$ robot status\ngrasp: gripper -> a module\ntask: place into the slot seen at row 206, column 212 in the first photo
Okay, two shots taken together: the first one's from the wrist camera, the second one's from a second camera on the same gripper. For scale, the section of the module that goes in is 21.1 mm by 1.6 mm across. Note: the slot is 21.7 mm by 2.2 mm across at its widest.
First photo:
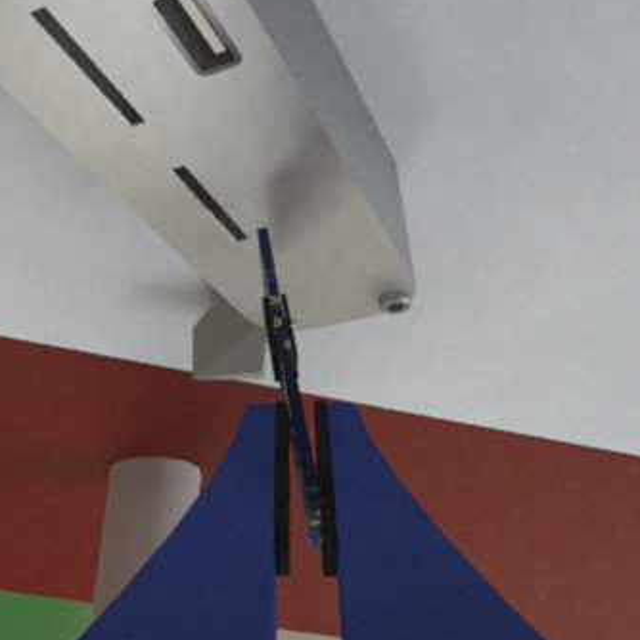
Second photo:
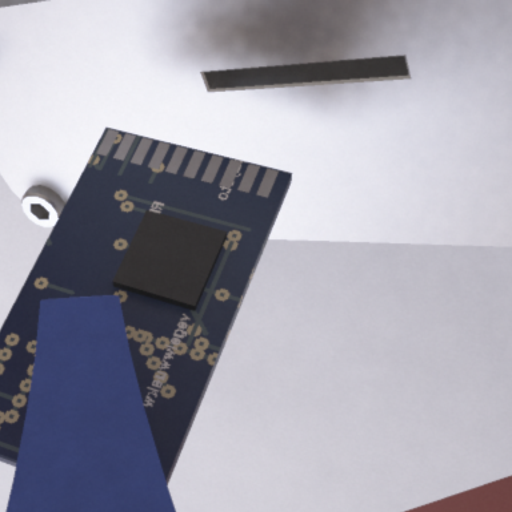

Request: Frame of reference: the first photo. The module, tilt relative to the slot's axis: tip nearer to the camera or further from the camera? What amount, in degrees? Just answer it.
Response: Further, 4 deg

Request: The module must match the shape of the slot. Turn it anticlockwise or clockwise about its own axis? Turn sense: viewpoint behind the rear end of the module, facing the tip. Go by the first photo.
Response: Anticlockwise

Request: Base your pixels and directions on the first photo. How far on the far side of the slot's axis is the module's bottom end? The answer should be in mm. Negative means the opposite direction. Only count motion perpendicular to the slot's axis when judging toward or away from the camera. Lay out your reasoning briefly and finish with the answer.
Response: The first photo: tip at [265, 266], slot at [212, 206]
The second photo: tip at [196, 152], slot at [299, 75]
Let g be the gap along the axis, d the offset away from the first photo's camera, and s the offset to the right in the first photo
s ≈ 8.9 mm
In the first photo it looks 9.3 mm out along the axis: 0.81 g + 0.59 d - 0.03 s = 9.3
In the second photo it looks -5.2 mm across the axis (right is positive): -0.98 d + 0.22 s = -5.2
Solving: g = 6.5 mm, d = 7.3 mm
Final answer: 7.3

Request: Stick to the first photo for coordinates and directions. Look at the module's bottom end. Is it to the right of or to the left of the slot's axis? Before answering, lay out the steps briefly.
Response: Tip at [265, 266], slot at [212, 206]
Gap along the axis ≈ 6.5 mm
Pushed straight in, it lands at [265, 233]
Its miss has a component of 53.9 px to the right
Scale that way ≈ 6.05 px/mm
Offset = 53.9 / 6.05 = 8.9 mm
Final answer: Right
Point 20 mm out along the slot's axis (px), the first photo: [206, 319]
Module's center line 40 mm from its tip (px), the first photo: [315, 527]
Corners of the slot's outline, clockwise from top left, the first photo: [171, 170], [184, 166], [247, 238], [236, 241]
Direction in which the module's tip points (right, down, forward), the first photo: [-0.13, -0.73, 0.68]
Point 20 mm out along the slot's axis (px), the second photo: [223, 202]
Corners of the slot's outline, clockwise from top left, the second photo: [202, 73], [403, 57], [408, 76], [208, 90]
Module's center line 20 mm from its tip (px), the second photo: [127, 301]
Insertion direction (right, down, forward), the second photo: [0.48, -0.71, 0.51]
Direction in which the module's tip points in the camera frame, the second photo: [0.41, -0.81, 0.41]
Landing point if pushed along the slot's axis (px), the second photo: [220, 115]
